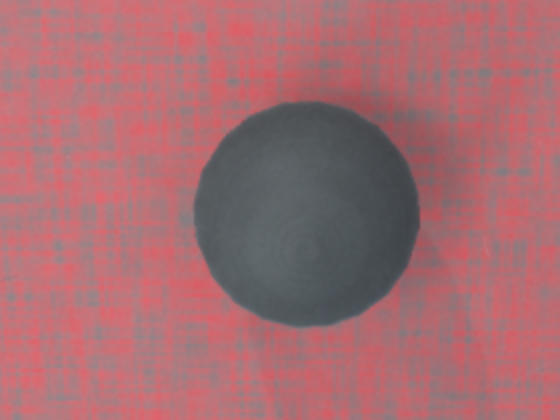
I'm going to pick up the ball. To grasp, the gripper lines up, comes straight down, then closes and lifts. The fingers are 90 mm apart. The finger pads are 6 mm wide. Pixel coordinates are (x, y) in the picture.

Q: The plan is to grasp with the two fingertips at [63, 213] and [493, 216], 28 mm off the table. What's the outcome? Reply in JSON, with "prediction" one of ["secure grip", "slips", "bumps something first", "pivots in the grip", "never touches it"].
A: {"prediction": "secure grip"}
